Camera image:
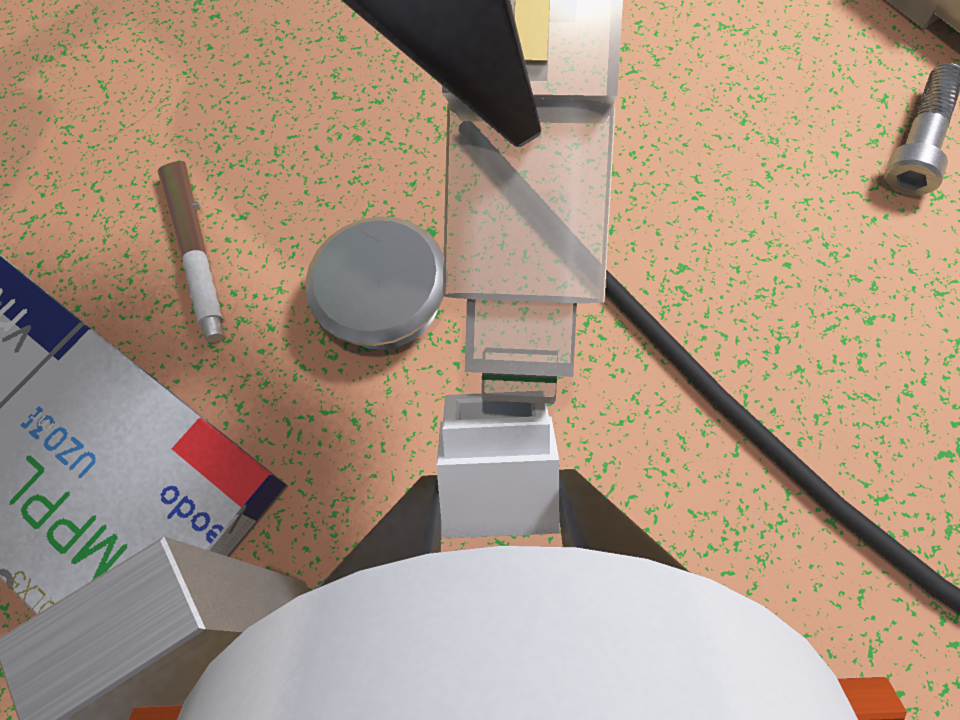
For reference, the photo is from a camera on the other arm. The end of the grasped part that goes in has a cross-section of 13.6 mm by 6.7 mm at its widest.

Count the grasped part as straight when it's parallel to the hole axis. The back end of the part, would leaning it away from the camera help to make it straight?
No
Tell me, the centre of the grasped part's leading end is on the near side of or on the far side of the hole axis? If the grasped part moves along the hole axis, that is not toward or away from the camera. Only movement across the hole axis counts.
near side
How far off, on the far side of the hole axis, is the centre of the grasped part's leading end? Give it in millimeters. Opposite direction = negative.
-2.3
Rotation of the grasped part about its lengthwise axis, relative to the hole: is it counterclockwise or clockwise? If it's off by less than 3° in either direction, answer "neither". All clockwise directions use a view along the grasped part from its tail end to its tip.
clockwise
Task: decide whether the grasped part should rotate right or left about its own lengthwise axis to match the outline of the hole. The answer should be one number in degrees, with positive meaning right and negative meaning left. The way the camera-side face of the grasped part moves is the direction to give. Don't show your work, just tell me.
+5
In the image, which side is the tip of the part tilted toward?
Left
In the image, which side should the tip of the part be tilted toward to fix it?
Right
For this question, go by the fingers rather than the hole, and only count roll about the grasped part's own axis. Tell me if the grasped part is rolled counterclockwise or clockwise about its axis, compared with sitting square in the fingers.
clockwise
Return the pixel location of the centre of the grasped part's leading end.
(518, 398)
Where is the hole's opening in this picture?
(495, 407)
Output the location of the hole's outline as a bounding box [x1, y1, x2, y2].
[458, 397, 532, 418]
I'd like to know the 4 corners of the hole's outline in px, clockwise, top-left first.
(459, 400), (530, 397), (532, 414), (458, 418)
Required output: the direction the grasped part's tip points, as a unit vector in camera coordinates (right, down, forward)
[-0.03, 0.99, 0.14]
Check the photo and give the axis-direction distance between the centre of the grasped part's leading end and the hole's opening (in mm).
3.0
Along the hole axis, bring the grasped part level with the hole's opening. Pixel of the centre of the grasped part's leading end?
(519, 412)
